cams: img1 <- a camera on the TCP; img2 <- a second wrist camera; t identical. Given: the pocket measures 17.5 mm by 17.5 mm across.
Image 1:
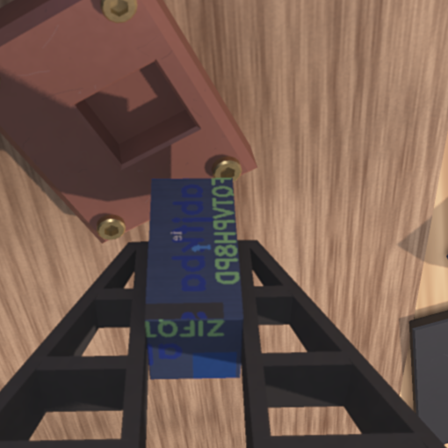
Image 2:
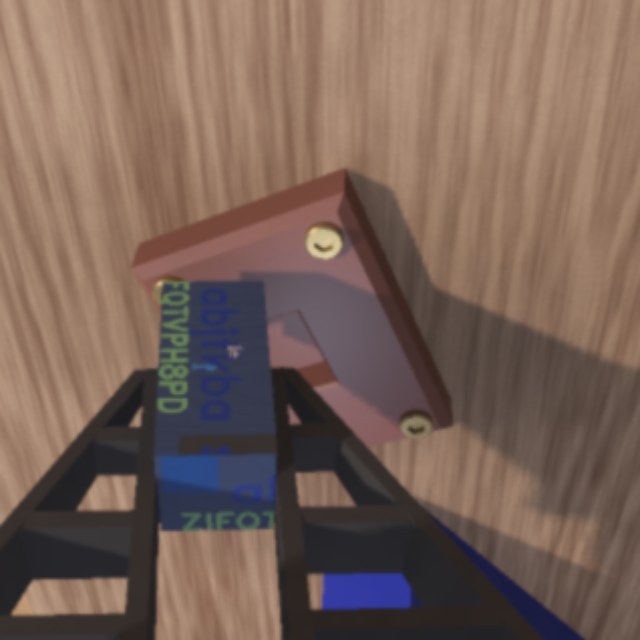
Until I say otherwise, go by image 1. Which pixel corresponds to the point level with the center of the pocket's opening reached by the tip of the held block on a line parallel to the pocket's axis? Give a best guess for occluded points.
(185, 178)
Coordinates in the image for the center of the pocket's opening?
(137, 117)
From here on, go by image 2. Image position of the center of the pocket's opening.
(272, 363)
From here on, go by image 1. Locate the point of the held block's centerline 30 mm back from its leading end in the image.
(194, 321)
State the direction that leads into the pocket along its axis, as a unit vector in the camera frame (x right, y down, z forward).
[-0.16, -0.70, 0.70]
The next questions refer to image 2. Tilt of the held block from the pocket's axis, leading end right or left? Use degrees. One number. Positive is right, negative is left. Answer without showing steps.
-8
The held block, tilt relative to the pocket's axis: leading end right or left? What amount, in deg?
left, 8°
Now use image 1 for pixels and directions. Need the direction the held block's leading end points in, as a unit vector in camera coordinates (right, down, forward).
[-0.02, -0.69, 0.73]
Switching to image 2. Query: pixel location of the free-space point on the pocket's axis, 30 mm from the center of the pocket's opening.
(256, 488)
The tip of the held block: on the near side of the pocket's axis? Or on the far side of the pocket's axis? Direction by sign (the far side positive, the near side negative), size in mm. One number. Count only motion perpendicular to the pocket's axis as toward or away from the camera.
-16
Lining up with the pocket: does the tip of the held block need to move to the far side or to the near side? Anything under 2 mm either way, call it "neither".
far side
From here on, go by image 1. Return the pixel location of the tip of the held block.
(192, 208)
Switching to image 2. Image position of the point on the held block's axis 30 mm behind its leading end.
(215, 458)
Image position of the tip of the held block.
(213, 319)
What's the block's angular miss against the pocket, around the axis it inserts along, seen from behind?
27 degrees clockwise
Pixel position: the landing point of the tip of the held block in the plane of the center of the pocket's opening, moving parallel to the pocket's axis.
(221, 284)
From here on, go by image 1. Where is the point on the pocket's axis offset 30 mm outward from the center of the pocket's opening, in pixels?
(155, 222)
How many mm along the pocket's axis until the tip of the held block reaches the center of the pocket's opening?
9 mm
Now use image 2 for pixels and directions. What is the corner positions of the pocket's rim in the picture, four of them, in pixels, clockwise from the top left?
(207, 341), (297, 313), (335, 384), (250, 407)
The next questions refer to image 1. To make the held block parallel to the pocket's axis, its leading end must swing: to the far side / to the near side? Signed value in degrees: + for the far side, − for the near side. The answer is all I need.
-3
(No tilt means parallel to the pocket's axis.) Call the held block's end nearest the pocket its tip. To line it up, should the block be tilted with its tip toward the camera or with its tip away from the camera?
Tilt it 3° with its tip toward the camera.
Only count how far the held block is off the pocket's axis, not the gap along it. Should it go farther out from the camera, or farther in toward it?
Farther in toward the camera, 18 mm.
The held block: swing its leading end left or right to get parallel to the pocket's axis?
left
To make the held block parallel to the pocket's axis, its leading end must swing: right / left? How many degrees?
left, 8°
